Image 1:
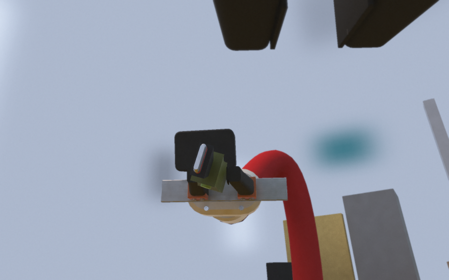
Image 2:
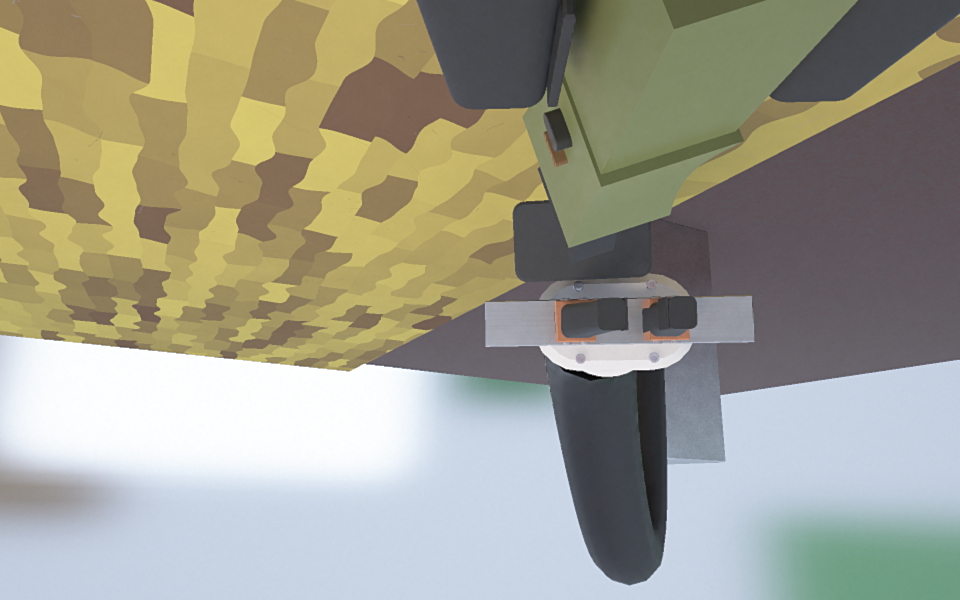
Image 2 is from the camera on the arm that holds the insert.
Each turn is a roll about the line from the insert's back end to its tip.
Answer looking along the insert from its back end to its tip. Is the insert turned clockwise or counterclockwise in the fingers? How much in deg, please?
counterclockwise, 17 deg

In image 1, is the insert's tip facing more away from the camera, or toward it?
toward

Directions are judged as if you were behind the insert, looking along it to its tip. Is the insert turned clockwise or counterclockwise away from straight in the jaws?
counterclockwise
